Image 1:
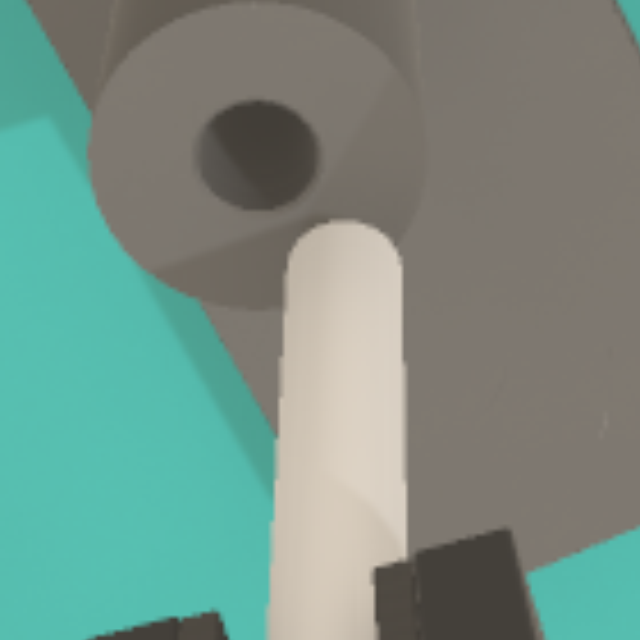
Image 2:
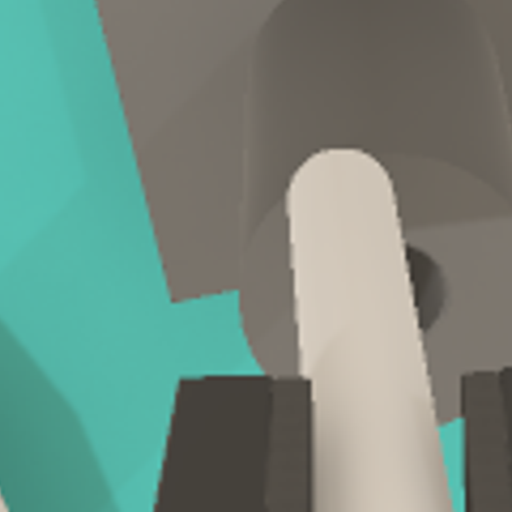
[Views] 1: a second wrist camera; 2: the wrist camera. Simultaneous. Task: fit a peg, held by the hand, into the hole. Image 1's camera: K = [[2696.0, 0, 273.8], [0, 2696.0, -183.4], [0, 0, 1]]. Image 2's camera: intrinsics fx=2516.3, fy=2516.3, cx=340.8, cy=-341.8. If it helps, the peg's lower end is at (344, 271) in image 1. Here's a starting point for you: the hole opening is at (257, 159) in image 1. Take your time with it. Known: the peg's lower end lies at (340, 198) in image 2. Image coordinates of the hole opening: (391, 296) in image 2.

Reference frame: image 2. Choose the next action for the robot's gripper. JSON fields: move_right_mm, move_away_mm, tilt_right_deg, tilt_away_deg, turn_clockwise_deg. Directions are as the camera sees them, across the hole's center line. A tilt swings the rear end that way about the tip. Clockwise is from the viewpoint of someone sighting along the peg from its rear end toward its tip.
{"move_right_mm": 3.2, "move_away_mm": 8.7, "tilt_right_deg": -2, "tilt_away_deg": 3, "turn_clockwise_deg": 0}
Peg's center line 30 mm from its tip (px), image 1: (339, 557)
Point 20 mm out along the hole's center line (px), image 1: (249, 308)
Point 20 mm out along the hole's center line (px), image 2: (403, 440)
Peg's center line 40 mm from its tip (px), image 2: (377, 472)
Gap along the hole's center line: 1.7 mm
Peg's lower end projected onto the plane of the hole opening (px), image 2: (340, 188)
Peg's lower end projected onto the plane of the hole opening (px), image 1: (344, 259)
